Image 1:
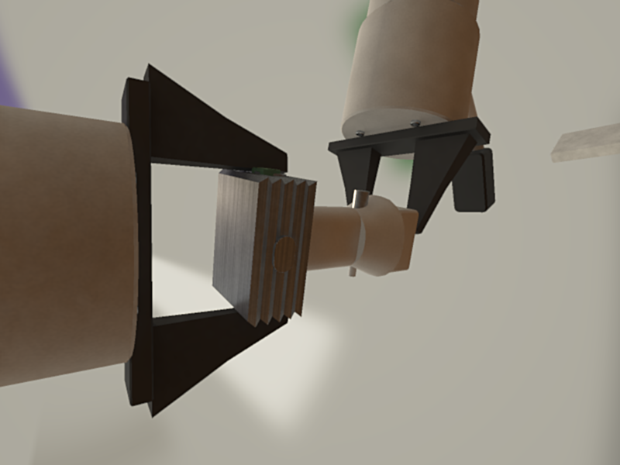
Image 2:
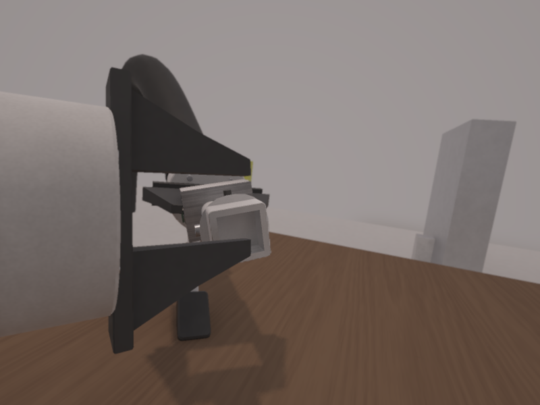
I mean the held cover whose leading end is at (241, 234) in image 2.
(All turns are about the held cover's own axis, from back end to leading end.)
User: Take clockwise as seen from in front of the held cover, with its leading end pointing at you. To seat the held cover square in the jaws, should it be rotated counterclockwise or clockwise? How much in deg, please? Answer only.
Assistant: 12° clockwise
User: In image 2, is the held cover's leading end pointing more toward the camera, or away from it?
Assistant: Toward
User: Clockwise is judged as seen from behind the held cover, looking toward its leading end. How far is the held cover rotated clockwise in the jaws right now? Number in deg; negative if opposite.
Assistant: 12
